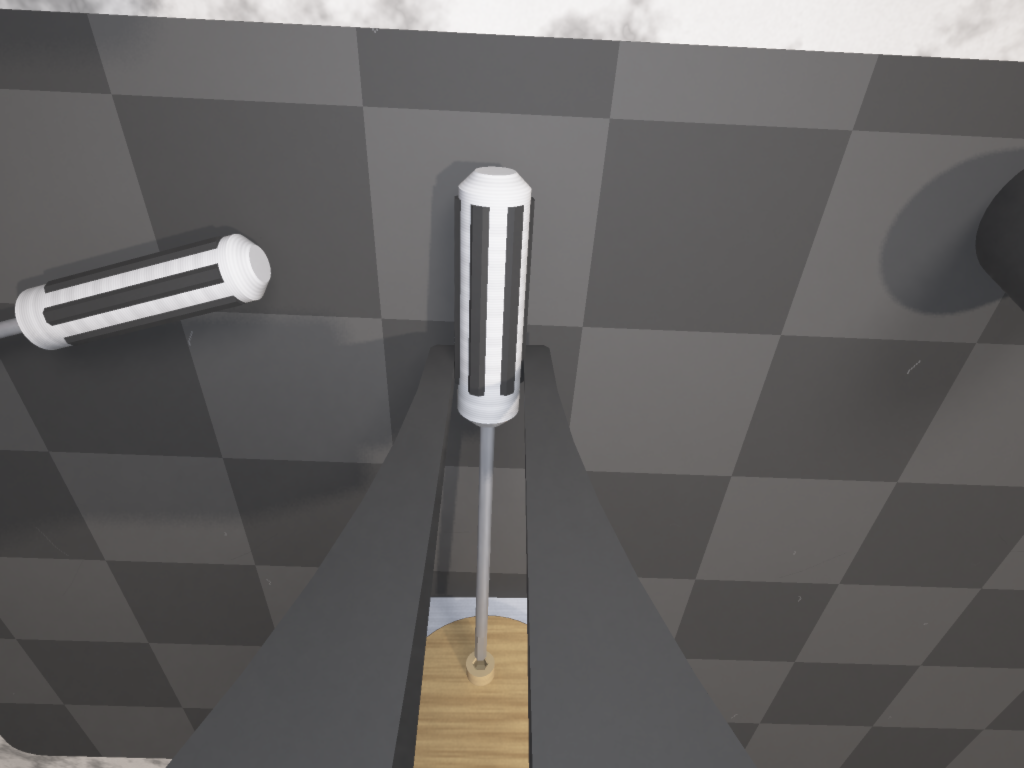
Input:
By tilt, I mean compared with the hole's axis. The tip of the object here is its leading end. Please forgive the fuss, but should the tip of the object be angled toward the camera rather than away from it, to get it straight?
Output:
No

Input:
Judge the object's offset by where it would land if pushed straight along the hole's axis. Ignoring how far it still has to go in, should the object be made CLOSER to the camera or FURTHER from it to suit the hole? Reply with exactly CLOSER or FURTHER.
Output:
CLOSER

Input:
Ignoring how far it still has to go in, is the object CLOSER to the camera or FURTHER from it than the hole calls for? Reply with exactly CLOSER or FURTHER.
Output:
FURTHER

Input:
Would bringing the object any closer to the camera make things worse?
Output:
No

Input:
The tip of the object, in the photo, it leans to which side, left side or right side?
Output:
left
